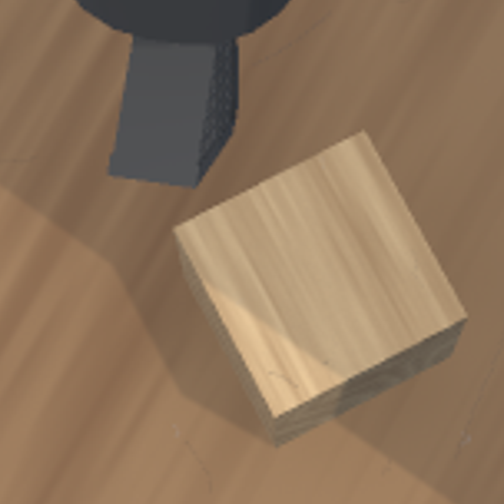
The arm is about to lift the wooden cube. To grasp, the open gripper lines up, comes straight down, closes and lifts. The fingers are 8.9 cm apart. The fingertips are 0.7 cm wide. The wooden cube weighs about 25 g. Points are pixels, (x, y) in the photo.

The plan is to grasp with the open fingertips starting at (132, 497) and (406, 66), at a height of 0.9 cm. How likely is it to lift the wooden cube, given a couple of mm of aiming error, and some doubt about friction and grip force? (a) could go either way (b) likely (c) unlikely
a
